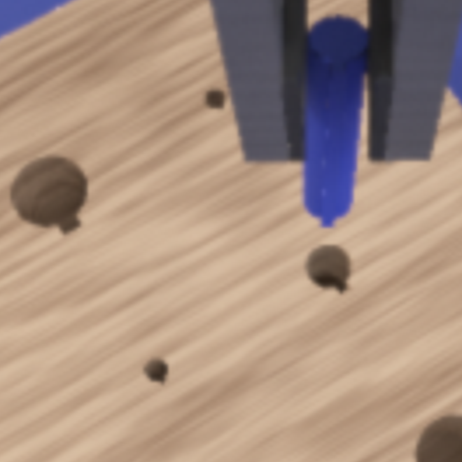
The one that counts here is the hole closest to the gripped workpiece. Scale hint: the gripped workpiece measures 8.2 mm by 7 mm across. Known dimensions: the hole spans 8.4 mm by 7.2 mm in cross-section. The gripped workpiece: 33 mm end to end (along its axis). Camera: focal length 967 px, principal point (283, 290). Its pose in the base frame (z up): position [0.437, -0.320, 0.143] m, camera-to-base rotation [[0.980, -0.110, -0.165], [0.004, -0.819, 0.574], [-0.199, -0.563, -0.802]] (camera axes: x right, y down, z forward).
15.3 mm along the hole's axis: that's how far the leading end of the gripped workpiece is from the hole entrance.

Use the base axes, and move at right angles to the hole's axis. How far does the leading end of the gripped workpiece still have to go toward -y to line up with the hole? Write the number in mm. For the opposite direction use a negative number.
4.2

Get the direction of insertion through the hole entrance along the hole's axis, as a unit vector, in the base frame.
[-0.17, 0.29, -0.94]

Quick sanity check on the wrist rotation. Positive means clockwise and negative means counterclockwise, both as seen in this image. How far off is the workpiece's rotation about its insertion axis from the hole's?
33°

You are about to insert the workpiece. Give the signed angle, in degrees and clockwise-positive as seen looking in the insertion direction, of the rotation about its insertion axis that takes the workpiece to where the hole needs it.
-33°

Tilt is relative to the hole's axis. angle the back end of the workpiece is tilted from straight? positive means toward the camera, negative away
-10°

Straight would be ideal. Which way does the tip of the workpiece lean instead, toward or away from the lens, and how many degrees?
Toward the lens, 10°

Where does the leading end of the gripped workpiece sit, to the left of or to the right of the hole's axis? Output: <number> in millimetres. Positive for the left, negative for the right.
0.8

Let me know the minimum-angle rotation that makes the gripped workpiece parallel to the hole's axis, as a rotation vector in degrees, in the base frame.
[10, -1, -2]

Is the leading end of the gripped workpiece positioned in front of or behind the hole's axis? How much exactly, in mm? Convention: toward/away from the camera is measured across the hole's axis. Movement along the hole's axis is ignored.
4.3 mm behind

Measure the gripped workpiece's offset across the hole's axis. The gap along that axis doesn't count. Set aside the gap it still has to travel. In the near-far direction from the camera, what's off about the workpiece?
It's too far from the camera.
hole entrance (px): (328, 266)
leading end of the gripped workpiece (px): (327, 200)
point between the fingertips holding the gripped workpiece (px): (337, 72)
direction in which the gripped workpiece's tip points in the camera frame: [0.00, 0.47, 0.88]
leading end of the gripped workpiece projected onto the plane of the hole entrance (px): (325, 239)
